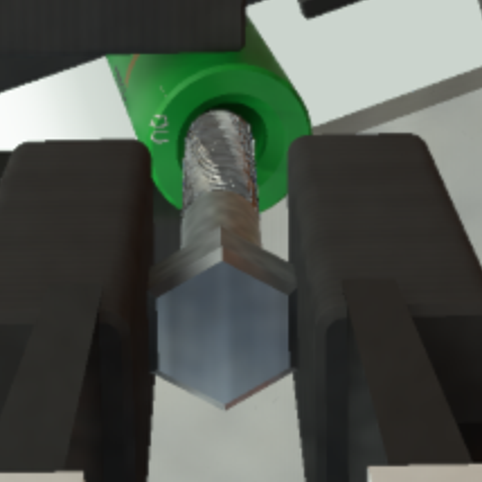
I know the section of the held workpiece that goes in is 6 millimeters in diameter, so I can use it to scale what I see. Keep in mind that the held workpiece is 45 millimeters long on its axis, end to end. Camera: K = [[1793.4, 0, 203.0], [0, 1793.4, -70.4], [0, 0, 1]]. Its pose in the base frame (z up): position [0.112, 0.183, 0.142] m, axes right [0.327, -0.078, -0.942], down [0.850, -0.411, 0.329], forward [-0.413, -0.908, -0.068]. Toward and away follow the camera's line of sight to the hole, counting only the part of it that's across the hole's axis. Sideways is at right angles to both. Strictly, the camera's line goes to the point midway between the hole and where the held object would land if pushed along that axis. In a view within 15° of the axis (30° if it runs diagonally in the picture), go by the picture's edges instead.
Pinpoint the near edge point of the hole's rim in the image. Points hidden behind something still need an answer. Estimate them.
[214, 112]
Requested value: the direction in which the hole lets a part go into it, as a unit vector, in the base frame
[-0.68, -0.73, 0.02]
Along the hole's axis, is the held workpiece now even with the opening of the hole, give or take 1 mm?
yes
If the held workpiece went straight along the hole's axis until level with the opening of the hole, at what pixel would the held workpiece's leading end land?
[217, 139]
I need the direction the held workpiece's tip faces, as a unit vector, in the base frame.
[-0.53, -0.84, -0.12]
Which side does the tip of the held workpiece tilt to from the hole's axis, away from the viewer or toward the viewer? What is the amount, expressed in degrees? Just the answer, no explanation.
11° away
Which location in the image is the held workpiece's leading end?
[219, 142]
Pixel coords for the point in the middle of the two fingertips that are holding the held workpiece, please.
[221, 253]
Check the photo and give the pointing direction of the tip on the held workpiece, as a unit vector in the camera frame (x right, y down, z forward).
[0.00, -0.15, 0.99]
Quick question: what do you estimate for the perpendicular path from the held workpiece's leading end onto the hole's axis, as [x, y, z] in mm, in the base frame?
[0.7, -0.7, -1.0]
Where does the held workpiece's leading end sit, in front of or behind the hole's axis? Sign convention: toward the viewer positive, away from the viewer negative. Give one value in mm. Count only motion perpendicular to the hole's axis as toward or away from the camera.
1.1
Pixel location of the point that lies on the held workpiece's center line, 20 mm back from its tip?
[220, 212]
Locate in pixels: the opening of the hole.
[231, 145]
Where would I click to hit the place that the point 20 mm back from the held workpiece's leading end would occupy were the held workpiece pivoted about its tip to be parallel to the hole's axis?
[268, 242]
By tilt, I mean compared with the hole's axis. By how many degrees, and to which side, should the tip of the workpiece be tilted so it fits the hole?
6° to the left
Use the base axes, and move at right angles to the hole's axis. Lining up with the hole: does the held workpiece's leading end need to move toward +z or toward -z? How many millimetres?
1.0 mm -z
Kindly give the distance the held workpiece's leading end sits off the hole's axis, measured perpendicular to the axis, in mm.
1.4
